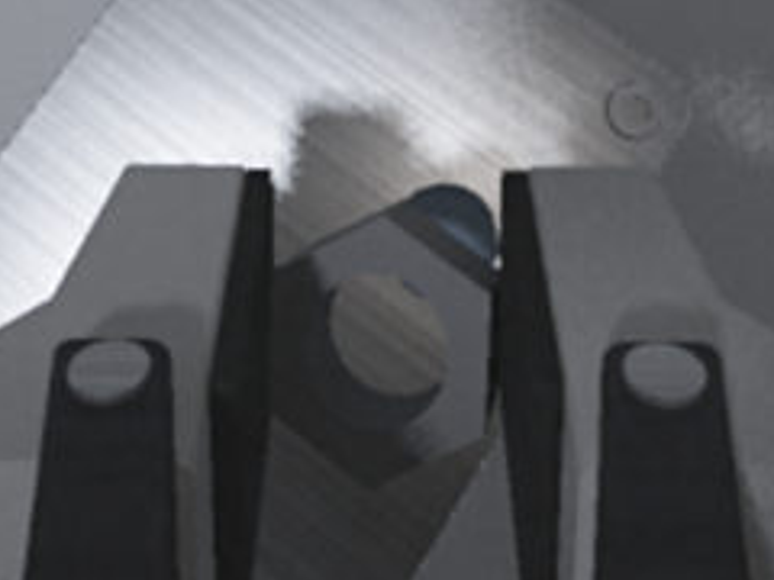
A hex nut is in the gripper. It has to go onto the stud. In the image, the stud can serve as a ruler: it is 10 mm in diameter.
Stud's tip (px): [442, 243]
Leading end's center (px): [396, 322]
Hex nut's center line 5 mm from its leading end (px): [384, 338]
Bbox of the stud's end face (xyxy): [387, 185, 497, 303]
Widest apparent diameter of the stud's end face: 118 px
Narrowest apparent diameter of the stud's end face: 109 px
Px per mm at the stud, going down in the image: 12.3
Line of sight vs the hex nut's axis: 16°
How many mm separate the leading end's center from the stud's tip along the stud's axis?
Unclear from nearly end-on: roughly 3 to 17 mm. A look from the side would help.
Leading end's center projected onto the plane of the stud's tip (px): [405, 307]
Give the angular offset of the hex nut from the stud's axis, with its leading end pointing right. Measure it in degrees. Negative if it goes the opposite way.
7
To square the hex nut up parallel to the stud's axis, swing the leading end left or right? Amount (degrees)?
7° left
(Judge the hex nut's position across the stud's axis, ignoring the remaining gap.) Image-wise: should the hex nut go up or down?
Up
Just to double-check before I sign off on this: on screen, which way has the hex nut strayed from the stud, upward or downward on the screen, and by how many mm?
Downward, 5.1 mm
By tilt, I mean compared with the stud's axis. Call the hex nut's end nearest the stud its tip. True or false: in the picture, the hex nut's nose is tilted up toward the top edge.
True
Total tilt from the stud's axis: 10°
